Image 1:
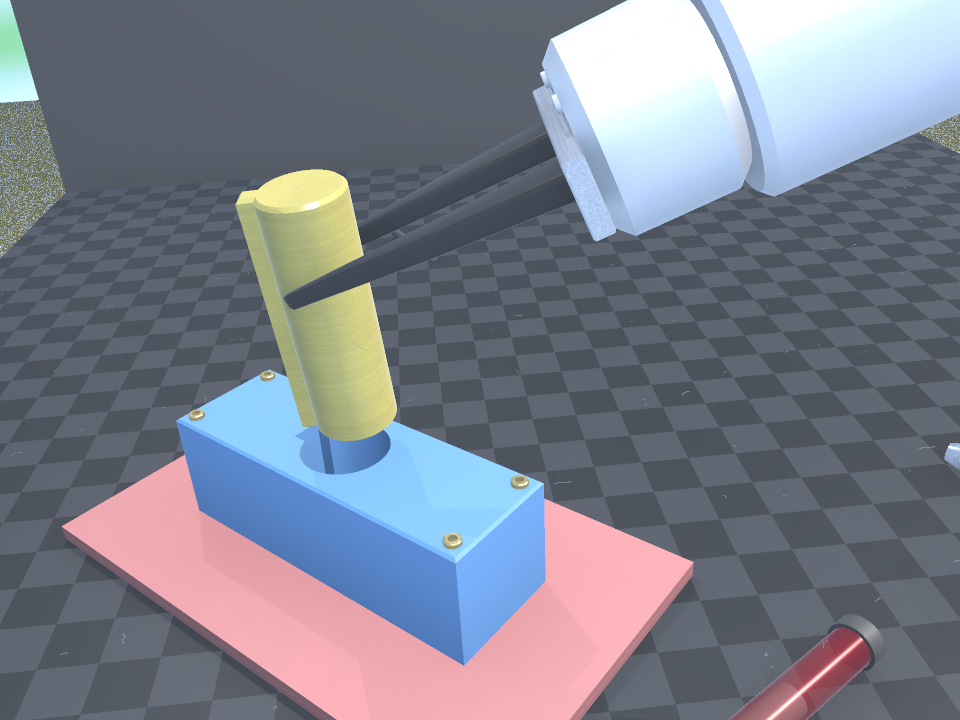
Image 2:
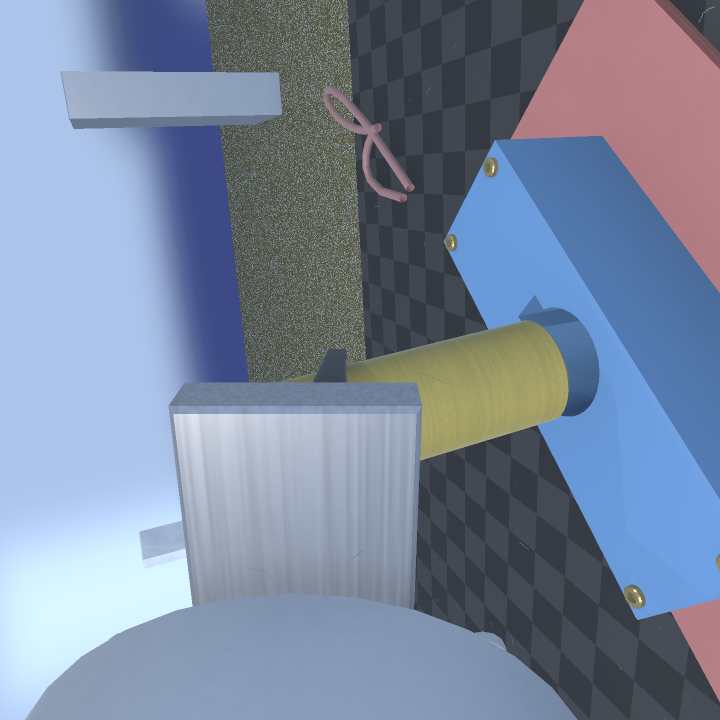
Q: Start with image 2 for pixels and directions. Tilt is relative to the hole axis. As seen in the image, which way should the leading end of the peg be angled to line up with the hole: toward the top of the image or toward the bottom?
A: bottom
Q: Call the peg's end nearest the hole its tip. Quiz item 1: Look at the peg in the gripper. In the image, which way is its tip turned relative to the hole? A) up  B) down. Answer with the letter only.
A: A
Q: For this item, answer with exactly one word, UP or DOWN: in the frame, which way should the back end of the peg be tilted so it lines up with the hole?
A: UP
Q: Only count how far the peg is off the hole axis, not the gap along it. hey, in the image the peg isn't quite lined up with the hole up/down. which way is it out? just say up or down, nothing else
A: down
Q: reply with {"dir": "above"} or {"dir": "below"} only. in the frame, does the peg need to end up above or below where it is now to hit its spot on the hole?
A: {"dir": "above"}
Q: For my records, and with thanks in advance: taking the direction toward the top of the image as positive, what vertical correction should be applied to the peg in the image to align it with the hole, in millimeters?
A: +1 mm
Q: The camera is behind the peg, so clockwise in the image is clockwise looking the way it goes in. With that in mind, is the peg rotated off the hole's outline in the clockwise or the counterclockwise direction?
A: It's rotated off in the counterclockwise direction.
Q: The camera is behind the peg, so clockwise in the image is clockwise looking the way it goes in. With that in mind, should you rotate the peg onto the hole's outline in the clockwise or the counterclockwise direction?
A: Rotate it in the clockwise direction.
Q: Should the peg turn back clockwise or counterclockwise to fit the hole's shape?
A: clockwise
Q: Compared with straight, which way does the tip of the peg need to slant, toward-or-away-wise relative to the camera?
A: Away from the camera
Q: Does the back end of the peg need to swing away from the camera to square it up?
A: No
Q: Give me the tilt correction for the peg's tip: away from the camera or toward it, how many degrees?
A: Away from the camera, 6°
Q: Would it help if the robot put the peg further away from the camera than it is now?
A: Yes
